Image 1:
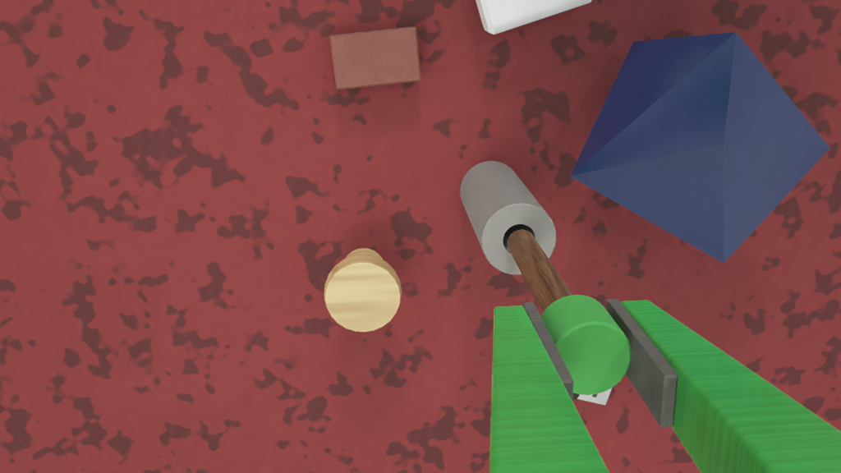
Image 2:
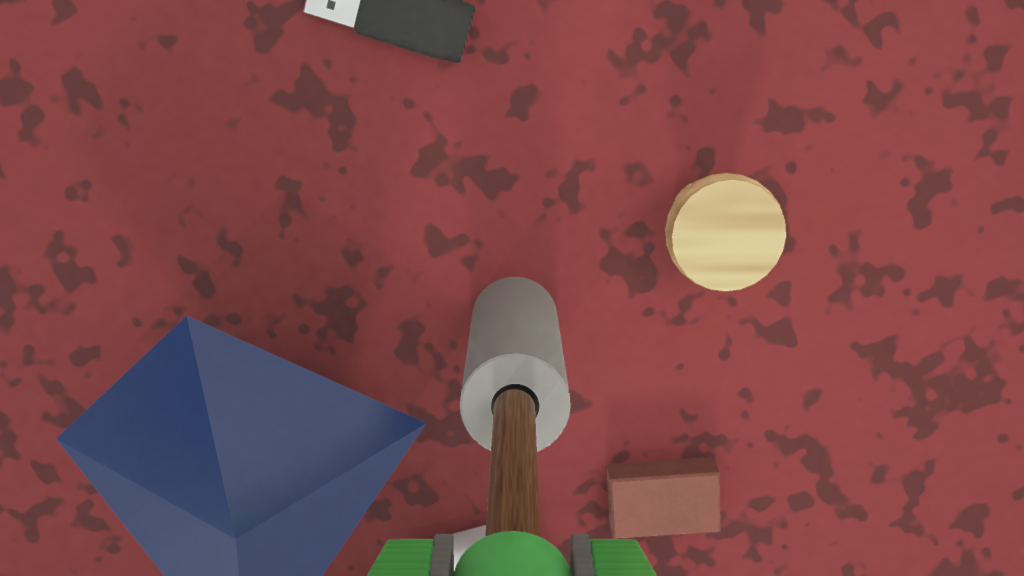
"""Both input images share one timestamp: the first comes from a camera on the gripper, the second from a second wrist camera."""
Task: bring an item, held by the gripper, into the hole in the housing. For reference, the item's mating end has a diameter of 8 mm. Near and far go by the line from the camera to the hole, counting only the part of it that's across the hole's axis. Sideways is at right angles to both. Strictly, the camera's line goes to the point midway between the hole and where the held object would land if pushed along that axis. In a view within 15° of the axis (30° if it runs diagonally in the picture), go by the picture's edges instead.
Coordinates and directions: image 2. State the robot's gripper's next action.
It's lined up and straight, so push it straight in.
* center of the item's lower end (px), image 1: (520, 242)
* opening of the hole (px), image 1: (519, 239)
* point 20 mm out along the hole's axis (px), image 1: (533, 263)
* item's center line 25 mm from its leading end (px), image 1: (539, 273)
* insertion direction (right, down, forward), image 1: [-0.06, -0.30, 0.95]
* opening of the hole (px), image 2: (515, 406)
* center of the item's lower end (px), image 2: (514, 408)
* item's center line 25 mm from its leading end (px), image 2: (513, 467)
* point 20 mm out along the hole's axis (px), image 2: (515, 451)
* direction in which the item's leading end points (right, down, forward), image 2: [0.01, -0.27, 0.96]
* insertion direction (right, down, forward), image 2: [0.00, -0.27, 0.96]
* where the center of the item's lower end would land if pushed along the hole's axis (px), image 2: (514, 404)
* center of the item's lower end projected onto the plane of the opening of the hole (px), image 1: (519, 240)
